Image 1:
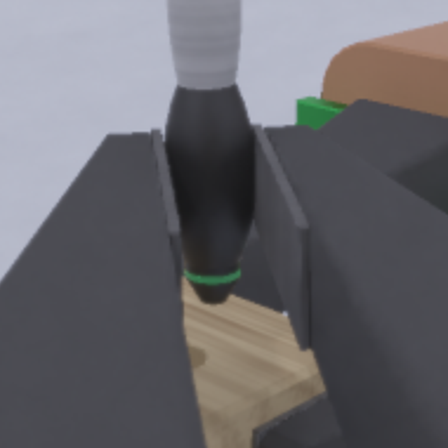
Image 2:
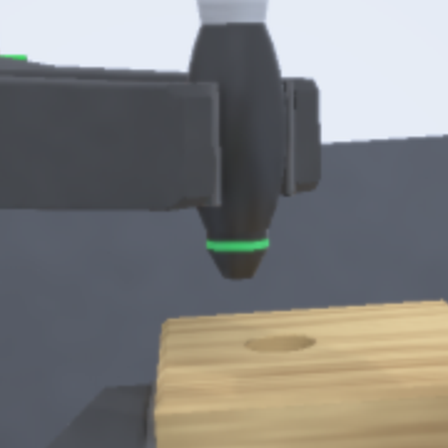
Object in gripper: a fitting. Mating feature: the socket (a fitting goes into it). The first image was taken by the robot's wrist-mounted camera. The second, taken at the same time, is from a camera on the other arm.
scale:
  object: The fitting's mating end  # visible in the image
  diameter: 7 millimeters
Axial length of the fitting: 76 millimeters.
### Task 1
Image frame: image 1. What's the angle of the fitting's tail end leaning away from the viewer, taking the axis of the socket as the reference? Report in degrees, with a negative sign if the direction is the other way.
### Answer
0

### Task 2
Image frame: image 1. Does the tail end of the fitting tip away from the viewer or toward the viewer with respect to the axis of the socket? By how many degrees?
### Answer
0°

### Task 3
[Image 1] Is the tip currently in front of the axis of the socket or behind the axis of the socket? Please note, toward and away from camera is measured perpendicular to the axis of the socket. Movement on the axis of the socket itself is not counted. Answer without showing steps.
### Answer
in front

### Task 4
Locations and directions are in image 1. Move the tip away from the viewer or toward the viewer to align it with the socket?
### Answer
away

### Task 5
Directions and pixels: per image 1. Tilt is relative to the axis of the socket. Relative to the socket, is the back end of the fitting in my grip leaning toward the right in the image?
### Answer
No

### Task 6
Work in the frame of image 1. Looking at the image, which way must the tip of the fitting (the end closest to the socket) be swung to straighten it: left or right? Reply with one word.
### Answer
left
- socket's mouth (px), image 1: [175, 355]
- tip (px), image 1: [213, 299]
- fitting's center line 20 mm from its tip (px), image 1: [208, 145]
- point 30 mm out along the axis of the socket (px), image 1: [181, 129]
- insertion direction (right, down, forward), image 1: [-0.01, 0.98, 0.21]
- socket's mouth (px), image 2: [279, 342]
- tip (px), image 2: [238, 277]
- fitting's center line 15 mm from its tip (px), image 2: [235, 143]
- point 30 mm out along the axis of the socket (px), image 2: [265, 80]
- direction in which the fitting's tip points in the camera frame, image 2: [0.03, 0.98, 0.19]
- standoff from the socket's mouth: 8.5 mm
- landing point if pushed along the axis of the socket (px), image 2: [242, 349]
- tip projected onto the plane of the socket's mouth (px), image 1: [211, 362]
